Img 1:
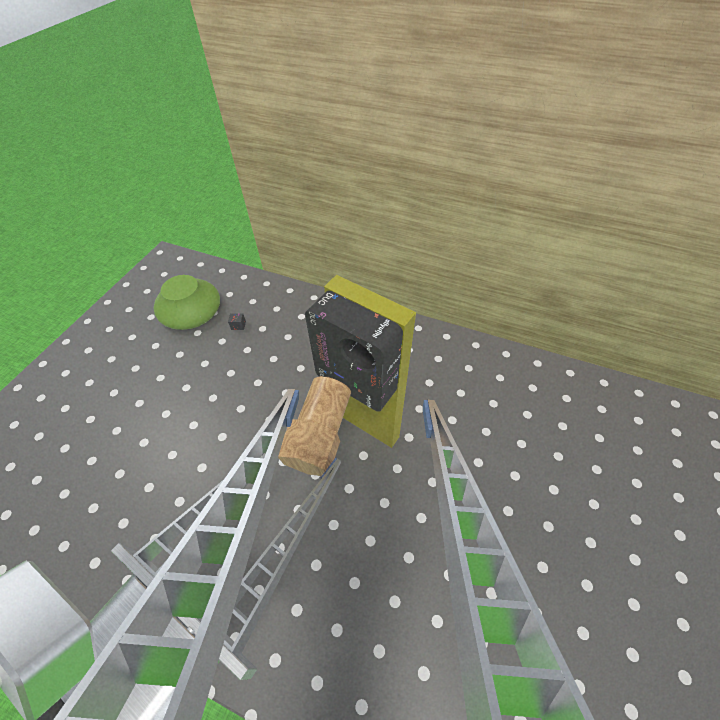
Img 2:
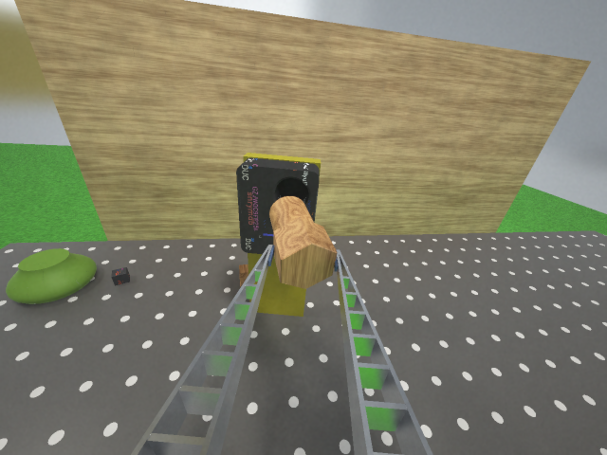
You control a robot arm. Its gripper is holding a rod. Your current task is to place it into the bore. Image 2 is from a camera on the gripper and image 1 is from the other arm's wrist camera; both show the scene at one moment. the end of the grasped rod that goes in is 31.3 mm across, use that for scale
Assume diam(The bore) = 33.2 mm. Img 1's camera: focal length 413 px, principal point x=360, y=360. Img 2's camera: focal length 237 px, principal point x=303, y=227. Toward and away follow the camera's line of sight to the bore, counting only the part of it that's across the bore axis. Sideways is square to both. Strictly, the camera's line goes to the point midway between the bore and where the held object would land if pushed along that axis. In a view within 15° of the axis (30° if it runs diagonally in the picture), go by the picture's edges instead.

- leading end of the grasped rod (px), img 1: x=331, y=387
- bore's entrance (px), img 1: x=357, y=356
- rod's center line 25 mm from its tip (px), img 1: x=321, y=415
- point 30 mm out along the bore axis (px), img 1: x=335, y=381
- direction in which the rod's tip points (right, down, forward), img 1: [0.29, -0.84, 0.47]
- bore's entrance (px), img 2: x=291, y=195
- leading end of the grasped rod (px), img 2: x=288, y=212
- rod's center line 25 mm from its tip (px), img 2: x=294, y=230
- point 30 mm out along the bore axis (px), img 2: x=288, y=208
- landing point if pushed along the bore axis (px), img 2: x=291, y=196
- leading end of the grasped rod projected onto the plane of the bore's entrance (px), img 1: x=357, y=357
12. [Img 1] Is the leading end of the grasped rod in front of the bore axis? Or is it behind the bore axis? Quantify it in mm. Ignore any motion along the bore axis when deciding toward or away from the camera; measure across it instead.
behind, 1 mm
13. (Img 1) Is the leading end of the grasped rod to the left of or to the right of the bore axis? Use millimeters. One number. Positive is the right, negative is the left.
1
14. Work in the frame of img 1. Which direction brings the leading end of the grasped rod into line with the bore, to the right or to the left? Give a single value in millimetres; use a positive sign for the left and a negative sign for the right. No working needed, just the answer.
1
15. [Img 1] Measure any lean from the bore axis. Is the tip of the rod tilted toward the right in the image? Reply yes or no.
no
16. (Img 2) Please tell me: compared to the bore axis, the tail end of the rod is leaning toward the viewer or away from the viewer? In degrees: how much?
away, 3°
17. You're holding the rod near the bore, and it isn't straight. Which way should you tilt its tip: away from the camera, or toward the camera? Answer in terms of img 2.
away
